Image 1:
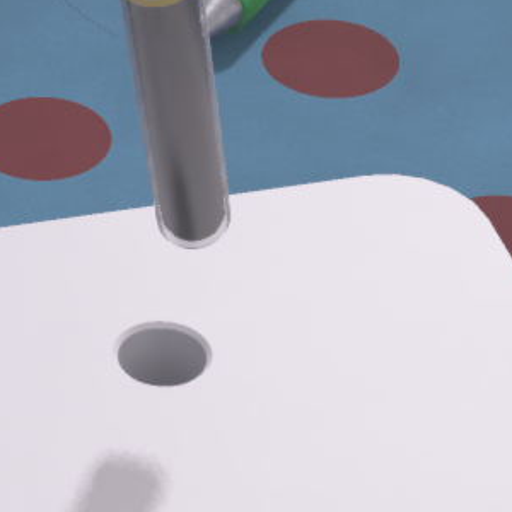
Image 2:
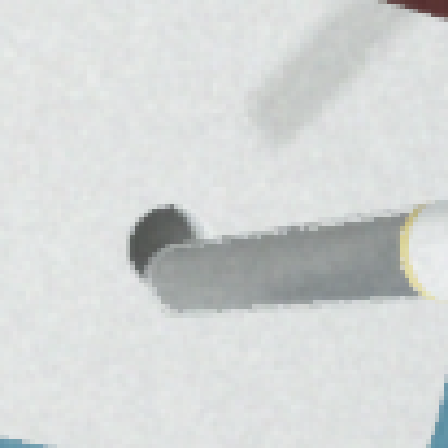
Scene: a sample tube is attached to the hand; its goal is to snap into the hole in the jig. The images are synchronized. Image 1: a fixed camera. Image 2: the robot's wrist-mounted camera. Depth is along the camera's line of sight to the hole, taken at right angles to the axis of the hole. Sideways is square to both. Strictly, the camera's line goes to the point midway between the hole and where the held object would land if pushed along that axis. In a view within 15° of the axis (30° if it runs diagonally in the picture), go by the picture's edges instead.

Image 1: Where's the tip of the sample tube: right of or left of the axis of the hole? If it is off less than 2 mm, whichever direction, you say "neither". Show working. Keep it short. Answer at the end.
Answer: Tip at x=194, y=221, hole at x=162, y=353
Gap along the axis ≈ 17.8 mm
Pushed straight in, it lands at x=185, y=335
Its miss has a component of 21.8 px right
Scale that way ≈ 8.34 px/mm
Offset = 21.8 / 8.34 = 2.6 mm
Final answer: right
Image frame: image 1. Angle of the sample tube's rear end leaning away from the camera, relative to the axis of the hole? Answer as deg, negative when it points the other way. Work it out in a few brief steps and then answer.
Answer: If it were straight, the sample tube would be seen about 51° from end-on
It's seen about 34° from end-on
Its rear end leans 51 - 34 = 17° toward the camera, so its tip points away from the camera
Final answer: -17
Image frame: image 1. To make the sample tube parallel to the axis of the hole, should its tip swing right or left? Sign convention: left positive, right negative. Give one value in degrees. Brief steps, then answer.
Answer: Tip at x=194, y=221
30 mm back along its center line: x=172, y=68
If it were straight, that would be at x=210, y=8
The difference has a component of 34.2 px left
At about 9.29 px/mm, that's 34.2 / 9.29 = 3.7 mm
Its rear end leans asin(3.7 / 30) = 7° that way, so its tip points right
Final answer: +7
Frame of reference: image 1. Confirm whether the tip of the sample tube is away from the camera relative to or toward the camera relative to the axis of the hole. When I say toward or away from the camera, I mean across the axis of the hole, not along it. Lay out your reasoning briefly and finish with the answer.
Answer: Image 1: tip at x=194, y=221, hole at x=162, y=353
Image 2: tip at x=173, y=281, hole at x=170, y=246
Let g be the gap along the axis, d the offset away from image 1's camera, and s the offset to the right in image 1
s ≈ 2.6 mm
In image 1 it looks 15.7 mm out along the axis: 0.75 g + 0.66 d = 15.7
In image 2 it looks 3.4 mm across the axis (down is positive): 1.0 d - 0.08 s = 3.4
Solving: g = 17.8 mm, d = 3.6 mm
Final answer: away
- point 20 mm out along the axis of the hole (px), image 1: x=171, y=224
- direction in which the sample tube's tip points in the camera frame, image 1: [0.23, 0.50, 0.83]
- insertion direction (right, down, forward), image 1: [0.06, 0.74, 0.67]
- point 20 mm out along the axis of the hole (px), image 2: x=212, y=269
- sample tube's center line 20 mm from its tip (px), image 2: x=269, y=270
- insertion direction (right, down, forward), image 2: [-0.28, 0.03, 0.96]
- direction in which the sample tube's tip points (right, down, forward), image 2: [-0.53, 0.22, 0.82]
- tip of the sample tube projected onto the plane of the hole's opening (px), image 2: x=139, y=260
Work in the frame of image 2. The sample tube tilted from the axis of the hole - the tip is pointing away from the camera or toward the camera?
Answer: toward
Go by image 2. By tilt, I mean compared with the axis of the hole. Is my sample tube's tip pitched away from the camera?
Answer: No.
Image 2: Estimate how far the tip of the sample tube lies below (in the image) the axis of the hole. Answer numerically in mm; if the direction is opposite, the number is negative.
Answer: +3.5
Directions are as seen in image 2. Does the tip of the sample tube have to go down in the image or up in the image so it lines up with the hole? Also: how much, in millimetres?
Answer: up, 3.5 mm
